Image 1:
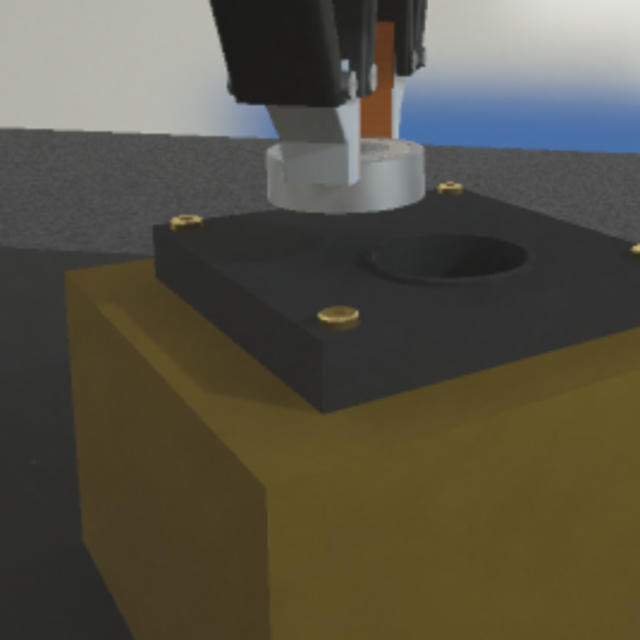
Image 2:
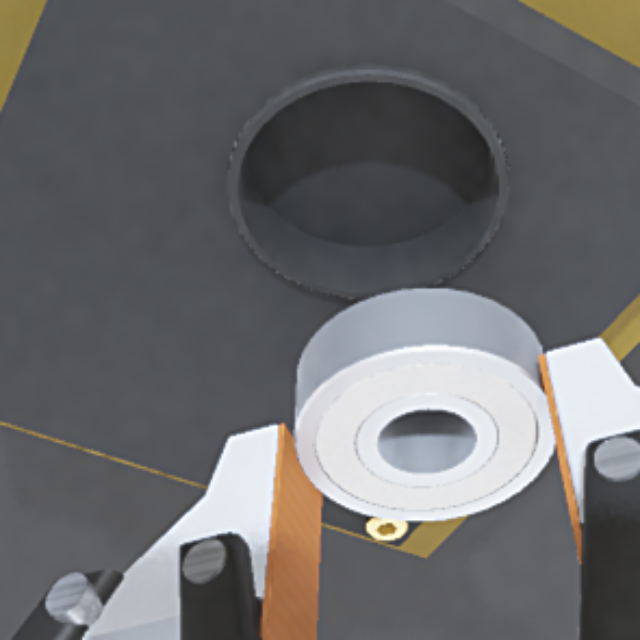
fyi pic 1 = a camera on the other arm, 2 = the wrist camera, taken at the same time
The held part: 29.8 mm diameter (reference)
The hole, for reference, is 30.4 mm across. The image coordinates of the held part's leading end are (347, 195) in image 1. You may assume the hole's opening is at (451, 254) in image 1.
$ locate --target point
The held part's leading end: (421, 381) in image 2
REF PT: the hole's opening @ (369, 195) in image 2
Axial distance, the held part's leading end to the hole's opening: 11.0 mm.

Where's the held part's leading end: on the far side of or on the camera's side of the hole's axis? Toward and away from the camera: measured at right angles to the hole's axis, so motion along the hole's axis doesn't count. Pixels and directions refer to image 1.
far side

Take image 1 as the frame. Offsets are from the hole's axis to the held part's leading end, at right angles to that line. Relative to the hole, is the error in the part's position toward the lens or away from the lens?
Away from the lens

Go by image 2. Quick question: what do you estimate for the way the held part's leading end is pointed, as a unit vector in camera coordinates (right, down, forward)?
[-0.06, -0.60, 0.79]

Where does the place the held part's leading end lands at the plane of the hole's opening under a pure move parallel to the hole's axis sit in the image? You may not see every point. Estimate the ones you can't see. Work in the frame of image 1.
(348, 249)

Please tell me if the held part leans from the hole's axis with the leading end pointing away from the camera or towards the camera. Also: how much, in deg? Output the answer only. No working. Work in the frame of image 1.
0°

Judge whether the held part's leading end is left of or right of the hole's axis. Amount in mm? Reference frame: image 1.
left, 19.9 mm

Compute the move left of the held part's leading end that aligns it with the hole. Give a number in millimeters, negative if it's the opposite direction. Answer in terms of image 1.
-19.9

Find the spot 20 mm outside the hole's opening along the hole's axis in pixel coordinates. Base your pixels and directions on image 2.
(372, 312)

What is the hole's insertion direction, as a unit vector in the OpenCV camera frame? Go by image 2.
[-0.05, -0.60, 0.80]

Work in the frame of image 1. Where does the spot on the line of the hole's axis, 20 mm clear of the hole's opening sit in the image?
(451, 153)

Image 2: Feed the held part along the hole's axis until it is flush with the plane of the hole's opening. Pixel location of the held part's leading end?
(416, 318)
